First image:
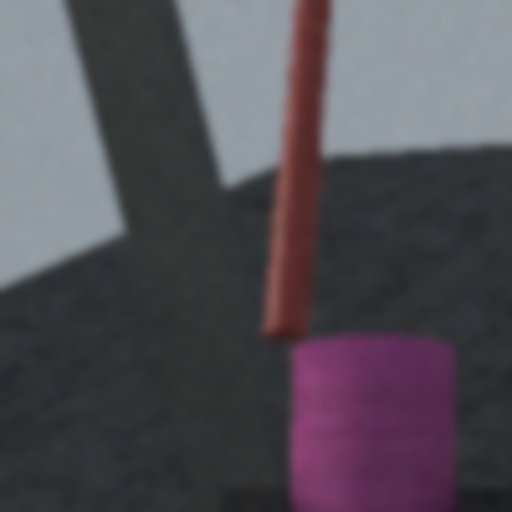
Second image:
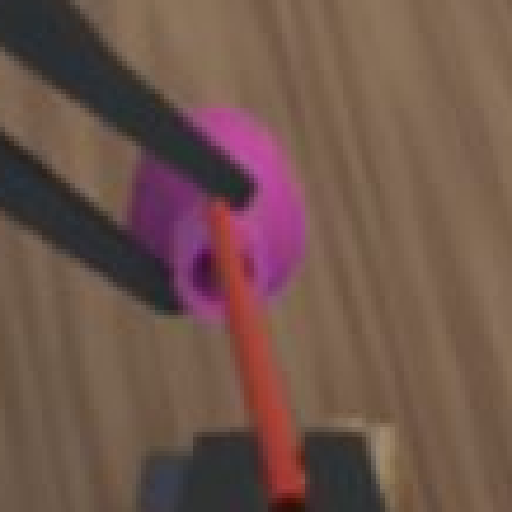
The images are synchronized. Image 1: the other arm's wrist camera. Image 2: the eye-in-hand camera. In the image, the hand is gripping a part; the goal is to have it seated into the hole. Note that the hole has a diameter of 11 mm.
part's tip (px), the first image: (285, 335)
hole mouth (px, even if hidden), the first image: (373, 350)
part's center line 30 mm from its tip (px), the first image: (307, 71)
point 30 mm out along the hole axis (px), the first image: (372, 85)
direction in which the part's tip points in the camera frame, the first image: [-0.06, 0.91, -0.40]
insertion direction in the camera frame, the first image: [0.00, 0.95, -0.32]
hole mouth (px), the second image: (221, 273)
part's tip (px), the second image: (215, 211)
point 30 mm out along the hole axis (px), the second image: (228, 317)
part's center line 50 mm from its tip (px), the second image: (239, 310)
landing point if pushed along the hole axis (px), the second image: (215, 211)
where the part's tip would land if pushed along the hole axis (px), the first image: (285, 338)
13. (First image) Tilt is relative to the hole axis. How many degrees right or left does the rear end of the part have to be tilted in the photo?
4° left.
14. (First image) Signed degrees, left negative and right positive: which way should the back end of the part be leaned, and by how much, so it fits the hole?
-4°
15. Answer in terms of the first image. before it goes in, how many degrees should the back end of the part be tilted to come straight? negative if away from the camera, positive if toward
+5°
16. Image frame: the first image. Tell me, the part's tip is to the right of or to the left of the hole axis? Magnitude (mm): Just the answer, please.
left, 9 mm
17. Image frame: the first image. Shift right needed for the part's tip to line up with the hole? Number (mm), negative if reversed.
9
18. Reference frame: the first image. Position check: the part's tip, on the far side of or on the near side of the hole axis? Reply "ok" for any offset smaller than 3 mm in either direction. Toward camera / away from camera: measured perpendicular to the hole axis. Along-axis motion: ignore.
near side
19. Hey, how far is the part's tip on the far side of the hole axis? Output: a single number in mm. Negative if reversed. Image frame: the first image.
-6
